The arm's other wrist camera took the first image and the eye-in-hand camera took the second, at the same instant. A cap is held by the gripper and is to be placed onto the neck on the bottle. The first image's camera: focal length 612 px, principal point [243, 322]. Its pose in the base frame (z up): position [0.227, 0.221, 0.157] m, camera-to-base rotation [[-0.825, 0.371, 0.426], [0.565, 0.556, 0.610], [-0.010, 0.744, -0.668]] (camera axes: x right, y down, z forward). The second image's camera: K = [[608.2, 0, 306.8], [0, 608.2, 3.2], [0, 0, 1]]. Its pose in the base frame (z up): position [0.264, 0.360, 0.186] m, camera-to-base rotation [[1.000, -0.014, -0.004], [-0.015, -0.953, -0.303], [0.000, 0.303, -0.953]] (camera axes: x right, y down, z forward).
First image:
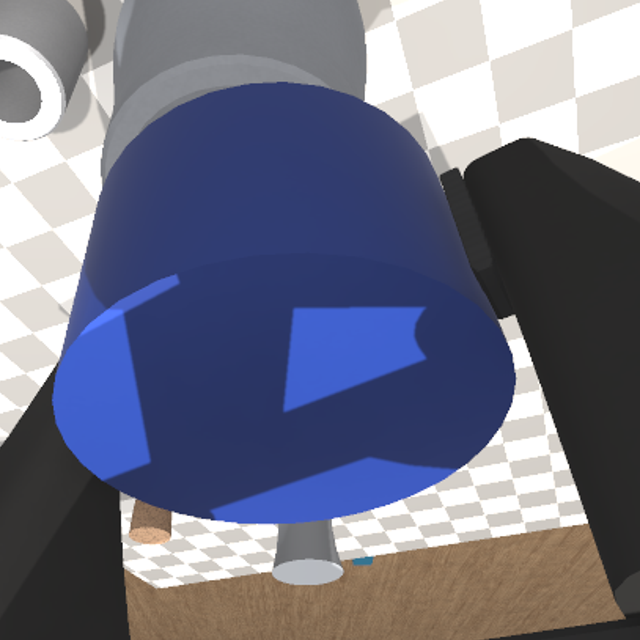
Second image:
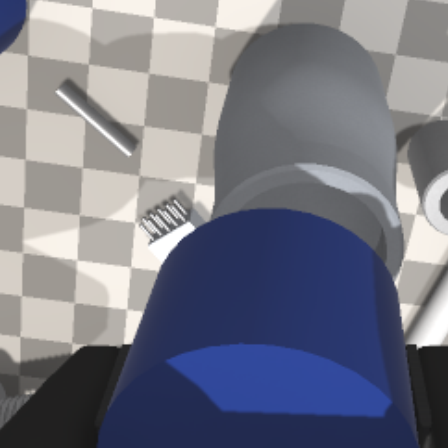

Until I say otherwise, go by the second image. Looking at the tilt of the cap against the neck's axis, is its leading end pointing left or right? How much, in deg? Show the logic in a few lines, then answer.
Leading end at [275, 311]
20 mm back along its center line: [264, 410]
If it were straight, that would be at [269, 410]
The difference has a component of 4.8 px left
At about 6.27 px/mm, that's 4.8 / 6.27 = 0.8 mm
Its rear end leans asin(0.8 / 20) = 2° that way, so its leading end points right
Final answer: Right, 2°
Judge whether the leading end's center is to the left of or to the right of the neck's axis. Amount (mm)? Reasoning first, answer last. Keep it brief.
Leading end at [275, 311], neck at [305, 253]
Gap along the axis ≈ 16.5 mm
Pushed straight on, it lands at [279, 252]
Its miss has a component of 25.6 px left
Scale that way ≈ 4.62 px/mm
Offset = 25.6 / 4.62 = 5.5 mm
Final answer: Left, 5.5 mm
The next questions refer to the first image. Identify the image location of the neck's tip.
[236, 191]
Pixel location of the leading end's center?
[269, 246]
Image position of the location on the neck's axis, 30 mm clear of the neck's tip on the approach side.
[232, 333]
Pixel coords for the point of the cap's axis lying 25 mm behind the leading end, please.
[280, 392]
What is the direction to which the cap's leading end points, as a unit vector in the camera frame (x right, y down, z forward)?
[-0.02, -0.73, 0.69]
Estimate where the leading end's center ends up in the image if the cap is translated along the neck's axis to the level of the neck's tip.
[267, 176]
